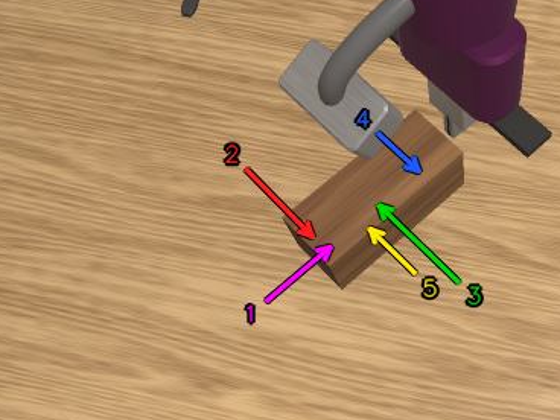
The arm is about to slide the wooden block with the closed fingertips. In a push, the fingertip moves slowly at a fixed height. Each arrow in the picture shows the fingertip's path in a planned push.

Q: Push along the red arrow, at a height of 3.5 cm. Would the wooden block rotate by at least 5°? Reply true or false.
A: true
